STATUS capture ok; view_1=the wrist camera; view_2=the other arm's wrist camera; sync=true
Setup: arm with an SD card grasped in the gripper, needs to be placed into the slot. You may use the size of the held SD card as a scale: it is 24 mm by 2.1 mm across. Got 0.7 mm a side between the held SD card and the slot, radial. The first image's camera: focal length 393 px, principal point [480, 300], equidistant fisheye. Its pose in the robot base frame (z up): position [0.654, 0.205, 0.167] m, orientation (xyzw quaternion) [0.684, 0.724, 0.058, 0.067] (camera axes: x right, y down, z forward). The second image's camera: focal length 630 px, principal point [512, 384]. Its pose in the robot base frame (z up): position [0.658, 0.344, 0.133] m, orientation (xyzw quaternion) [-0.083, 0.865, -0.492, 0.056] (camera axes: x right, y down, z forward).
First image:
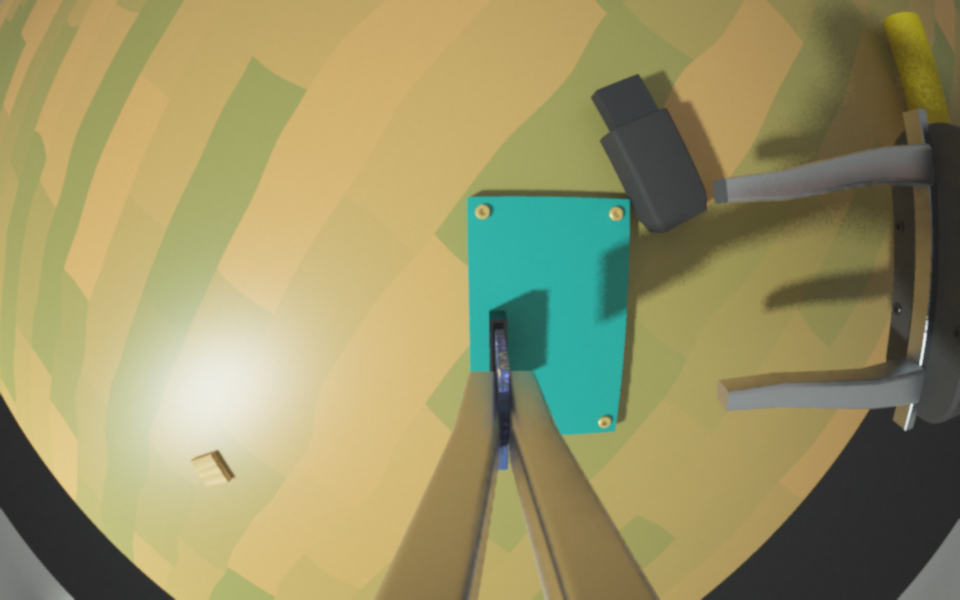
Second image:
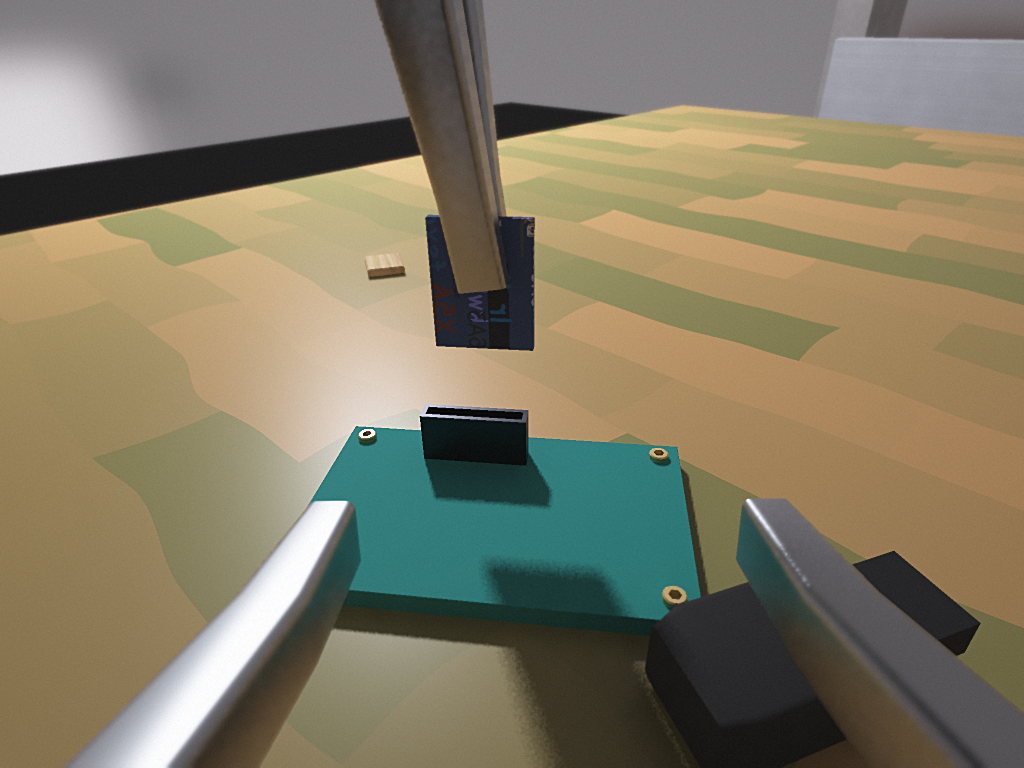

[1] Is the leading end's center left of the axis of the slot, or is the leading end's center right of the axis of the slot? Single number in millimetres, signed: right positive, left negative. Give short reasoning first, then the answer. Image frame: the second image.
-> Leading end at [485, 347], slot at [474, 413]
Gap along the axis ≈ 19.5 mm
Pushed straight in, it lands at [487, 413]
Its miss has a component of 13.4 px right
Scale that way ≈ 3.84 px/mm
Offset = 13.4 / 3.84 = 3.5 mm
So: 3.5
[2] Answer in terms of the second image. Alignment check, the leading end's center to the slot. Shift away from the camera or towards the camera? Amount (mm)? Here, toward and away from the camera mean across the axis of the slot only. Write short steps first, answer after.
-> The second image: leading end at [485, 347], slot at [474, 413]
The first image: leading end at [499, 370], slot at [498, 359]
Let g be the gap along the axis, d the offset away from the second image's camera, and s the offset to the right in the second image
s ≈ 3.5 mm
In the second image it looks 16.0 mm out along the axis: 0.84 g + 0.55 d - 0.01 s = 16.0
In the first image it looks 0.1 mm across the axis (right is positive): -0.99 d - 0.12 s = 0.1
Solving: g = 19.4 mm, d = -0.5 mm
So: away, 0.5 mm
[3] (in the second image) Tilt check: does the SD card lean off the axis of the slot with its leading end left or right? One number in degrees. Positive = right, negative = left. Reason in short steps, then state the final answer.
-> Leading end at [485, 347]
10 mm back along its center line: [483, 309]
If it were straight, that would be at [483, 309]
The difference has a component of 0.0 px right
At about 4.23 px/mm, that's 0.0 / 4.23 = 0.0 mm
Its back end leans asin(0.0 / 10) = 0° that way
So: 0
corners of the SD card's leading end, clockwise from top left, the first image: [495, 329], [503, 329], [502, 408], [495, 408]
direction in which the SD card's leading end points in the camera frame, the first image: [0.02, -0.18, 0.98]
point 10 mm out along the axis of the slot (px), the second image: [472, 380]
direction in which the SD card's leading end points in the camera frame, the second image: [0.01, 0.86, 0.51]
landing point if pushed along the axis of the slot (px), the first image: [497, 349]
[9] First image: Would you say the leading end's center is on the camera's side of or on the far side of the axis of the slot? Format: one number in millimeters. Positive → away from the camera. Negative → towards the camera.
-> -3.5
